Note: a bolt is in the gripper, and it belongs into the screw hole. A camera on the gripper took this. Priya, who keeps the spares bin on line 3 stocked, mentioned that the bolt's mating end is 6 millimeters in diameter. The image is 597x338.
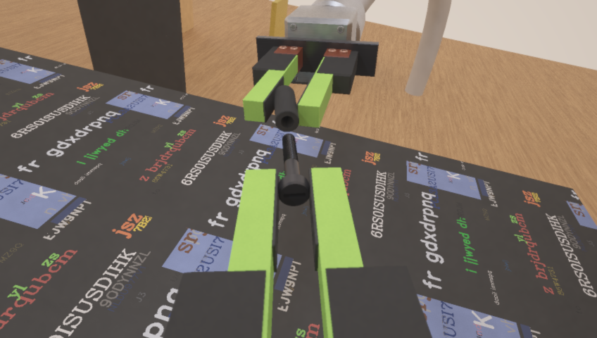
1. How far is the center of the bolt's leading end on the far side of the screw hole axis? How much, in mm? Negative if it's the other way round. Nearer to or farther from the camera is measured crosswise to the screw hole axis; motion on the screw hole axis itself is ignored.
0.6
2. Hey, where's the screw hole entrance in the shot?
[287, 121]
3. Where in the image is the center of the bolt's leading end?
[288, 138]
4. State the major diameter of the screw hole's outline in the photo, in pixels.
13
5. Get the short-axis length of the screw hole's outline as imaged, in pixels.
12
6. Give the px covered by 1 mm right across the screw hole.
2.1
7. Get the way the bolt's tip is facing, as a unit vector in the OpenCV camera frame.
[-0.09, -0.58, 0.81]
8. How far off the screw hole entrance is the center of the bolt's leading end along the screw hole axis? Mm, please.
15.1 mm
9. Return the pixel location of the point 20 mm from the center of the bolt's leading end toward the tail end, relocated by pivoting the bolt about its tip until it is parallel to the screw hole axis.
[291, 163]
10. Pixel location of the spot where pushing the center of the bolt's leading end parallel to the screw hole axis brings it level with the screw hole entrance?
[286, 123]
